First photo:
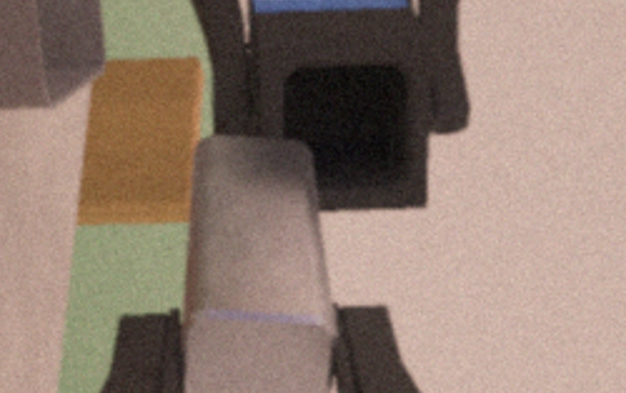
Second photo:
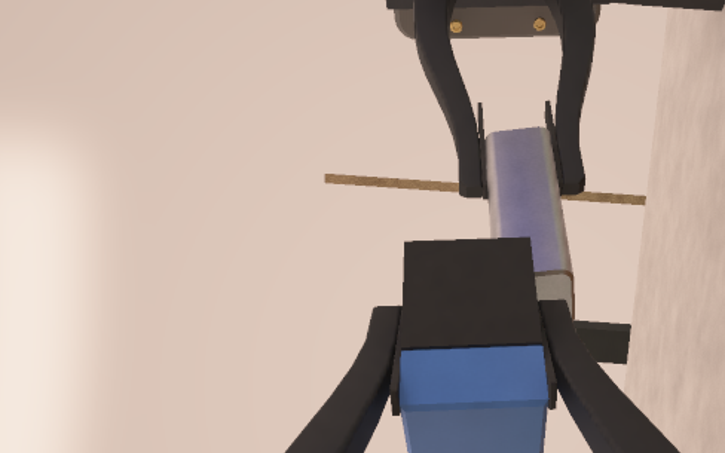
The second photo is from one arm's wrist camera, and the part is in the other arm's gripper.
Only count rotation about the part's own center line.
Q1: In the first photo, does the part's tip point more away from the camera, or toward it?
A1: away
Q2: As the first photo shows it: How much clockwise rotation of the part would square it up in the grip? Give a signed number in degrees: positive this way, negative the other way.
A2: -6
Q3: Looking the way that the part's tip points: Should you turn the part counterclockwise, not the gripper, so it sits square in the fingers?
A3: yes
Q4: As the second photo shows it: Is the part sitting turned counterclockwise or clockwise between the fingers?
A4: counterclockwise
